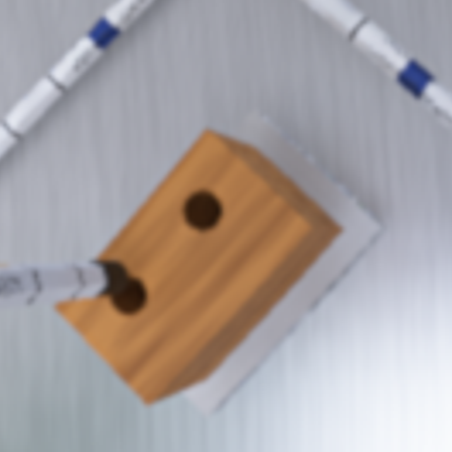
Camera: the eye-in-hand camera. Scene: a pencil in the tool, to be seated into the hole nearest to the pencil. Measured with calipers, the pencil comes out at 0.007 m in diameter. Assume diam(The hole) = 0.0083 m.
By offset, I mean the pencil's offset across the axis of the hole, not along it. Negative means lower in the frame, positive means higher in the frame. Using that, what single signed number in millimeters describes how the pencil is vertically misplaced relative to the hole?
+4 mm

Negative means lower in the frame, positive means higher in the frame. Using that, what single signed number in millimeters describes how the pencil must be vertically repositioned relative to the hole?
-4 mm

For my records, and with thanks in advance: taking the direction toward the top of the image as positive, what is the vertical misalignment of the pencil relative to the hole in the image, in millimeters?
+4 mm
